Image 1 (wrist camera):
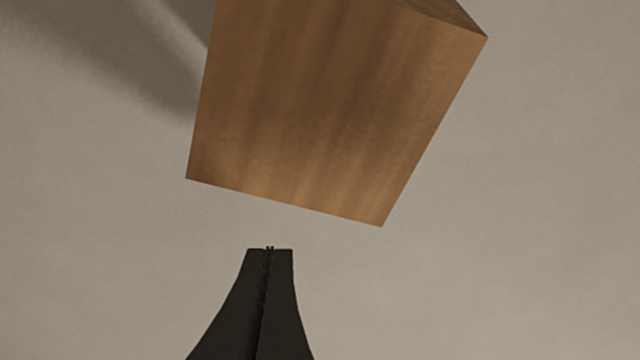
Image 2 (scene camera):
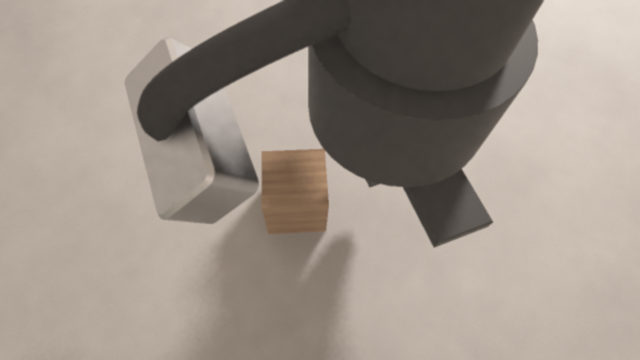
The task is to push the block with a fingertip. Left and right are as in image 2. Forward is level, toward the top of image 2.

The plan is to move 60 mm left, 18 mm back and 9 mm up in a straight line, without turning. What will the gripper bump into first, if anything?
The block
